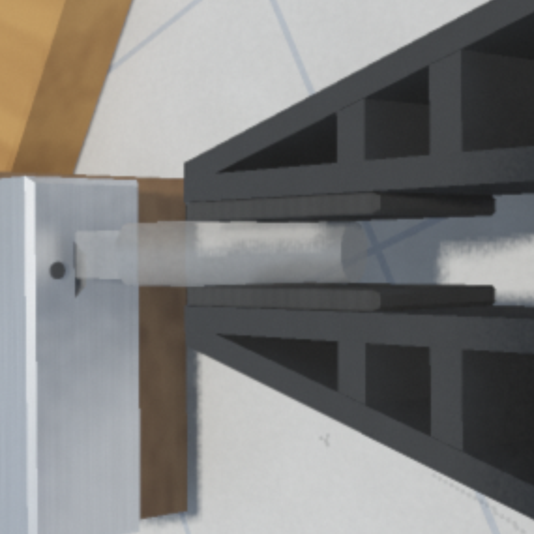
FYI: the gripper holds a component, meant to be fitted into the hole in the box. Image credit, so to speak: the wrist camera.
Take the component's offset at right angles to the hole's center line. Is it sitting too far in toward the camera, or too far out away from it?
Too far in toward the camera
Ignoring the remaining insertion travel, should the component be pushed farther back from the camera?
Yes.
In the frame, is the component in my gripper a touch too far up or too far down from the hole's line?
up
